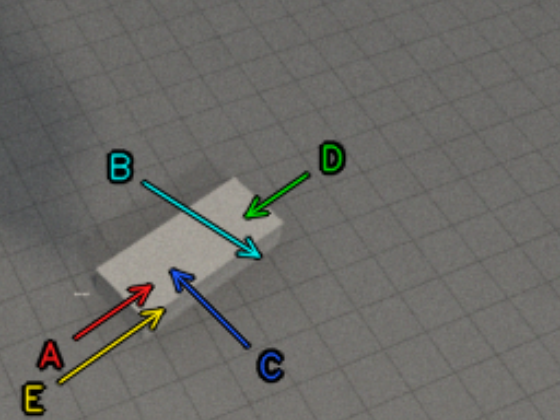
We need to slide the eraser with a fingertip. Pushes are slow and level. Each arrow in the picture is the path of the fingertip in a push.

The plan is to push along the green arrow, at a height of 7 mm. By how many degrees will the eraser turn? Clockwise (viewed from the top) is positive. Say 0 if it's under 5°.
0
